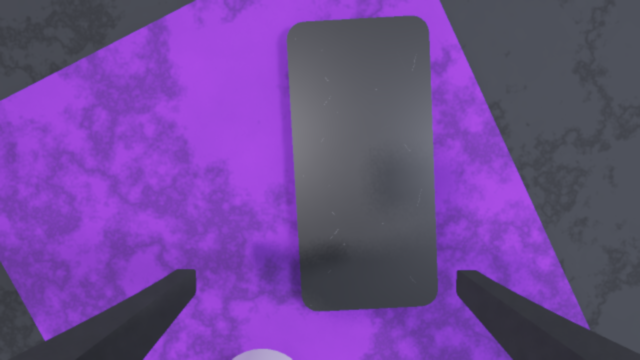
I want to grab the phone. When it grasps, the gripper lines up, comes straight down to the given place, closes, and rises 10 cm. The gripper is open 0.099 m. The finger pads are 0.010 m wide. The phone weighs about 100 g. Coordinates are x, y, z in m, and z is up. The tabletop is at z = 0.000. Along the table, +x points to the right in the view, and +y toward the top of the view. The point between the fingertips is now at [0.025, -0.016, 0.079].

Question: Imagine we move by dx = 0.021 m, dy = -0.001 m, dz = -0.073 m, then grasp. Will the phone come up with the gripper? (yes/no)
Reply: yes

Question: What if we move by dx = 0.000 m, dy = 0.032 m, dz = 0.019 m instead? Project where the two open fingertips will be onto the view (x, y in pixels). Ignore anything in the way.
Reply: [174, 202] and [480, 203]

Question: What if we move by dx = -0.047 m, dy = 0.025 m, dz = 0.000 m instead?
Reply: [70, 215] and [333, 215]

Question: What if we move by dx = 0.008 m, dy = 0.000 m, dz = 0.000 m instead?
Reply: [218, 280] and [478, 281]

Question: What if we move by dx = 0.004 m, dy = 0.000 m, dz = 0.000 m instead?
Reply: [207, 281] and [468, 281]
